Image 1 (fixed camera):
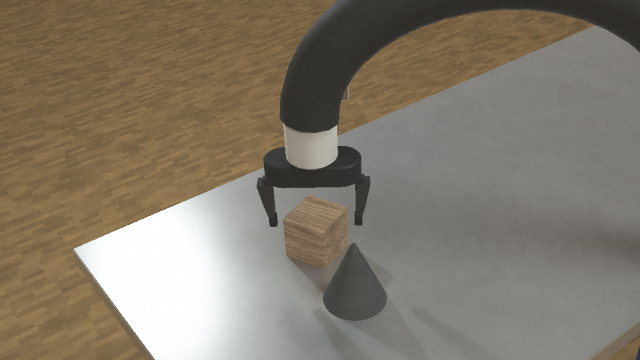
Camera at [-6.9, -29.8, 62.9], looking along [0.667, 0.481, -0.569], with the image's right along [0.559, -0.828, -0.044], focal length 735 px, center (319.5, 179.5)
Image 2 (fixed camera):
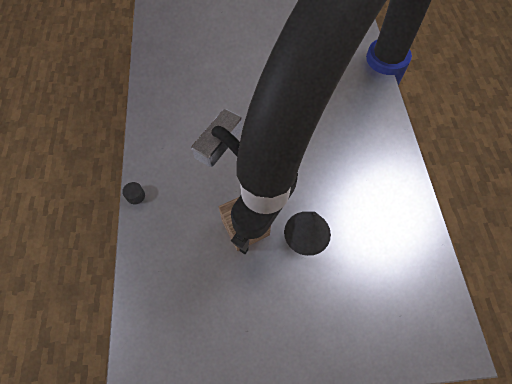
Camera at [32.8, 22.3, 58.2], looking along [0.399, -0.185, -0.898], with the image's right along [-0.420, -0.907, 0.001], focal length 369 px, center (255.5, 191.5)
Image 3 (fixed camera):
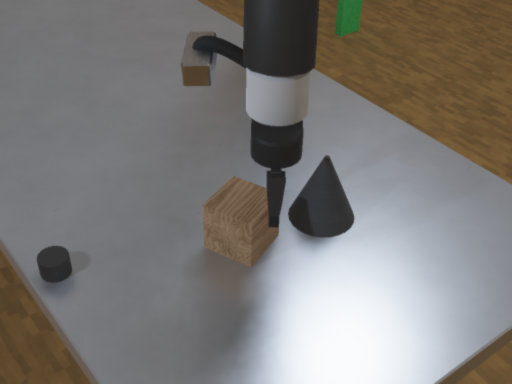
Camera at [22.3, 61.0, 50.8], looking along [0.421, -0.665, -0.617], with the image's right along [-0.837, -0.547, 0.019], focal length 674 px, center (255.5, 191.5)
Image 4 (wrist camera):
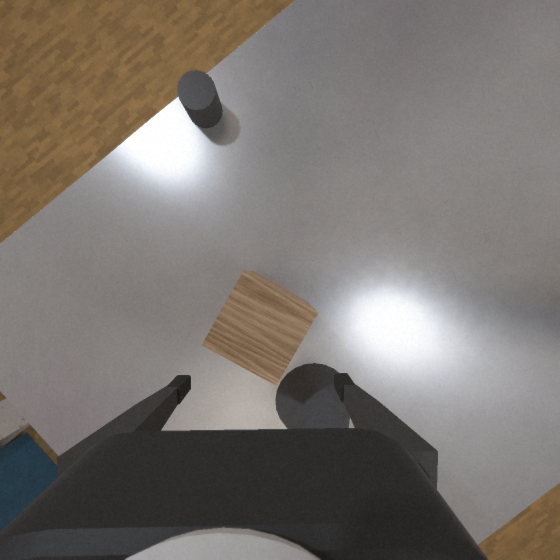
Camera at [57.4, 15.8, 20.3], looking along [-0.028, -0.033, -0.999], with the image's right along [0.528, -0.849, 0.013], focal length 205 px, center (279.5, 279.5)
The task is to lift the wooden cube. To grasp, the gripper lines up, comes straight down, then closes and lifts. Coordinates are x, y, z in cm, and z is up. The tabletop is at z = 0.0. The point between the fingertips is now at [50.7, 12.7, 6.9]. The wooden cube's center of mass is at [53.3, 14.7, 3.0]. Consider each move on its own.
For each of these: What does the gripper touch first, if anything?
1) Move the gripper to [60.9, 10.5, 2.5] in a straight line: The wooden cube
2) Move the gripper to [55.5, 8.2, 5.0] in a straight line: The wooden cube
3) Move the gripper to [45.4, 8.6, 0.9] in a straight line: The cone
